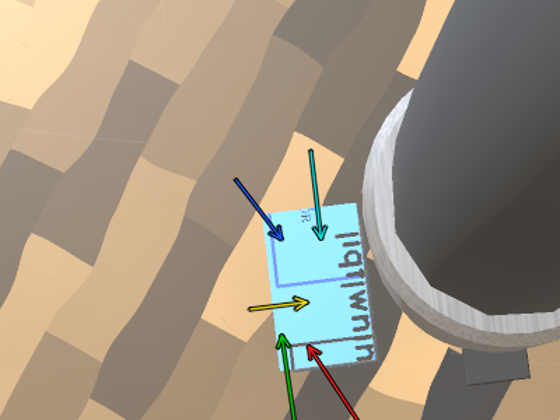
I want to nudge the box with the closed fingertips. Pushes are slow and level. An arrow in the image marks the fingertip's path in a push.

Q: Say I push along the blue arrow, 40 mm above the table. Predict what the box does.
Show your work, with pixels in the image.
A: The push goes from (235, 179) to (281, 238).
In the image, it goes mostly down.
The center of mass is at (324, 292).
The push's line passes through the center of mass.
Pushing down, through the center of mass, slides it with almost no turn.
Answer: It slides along with almost no turn.
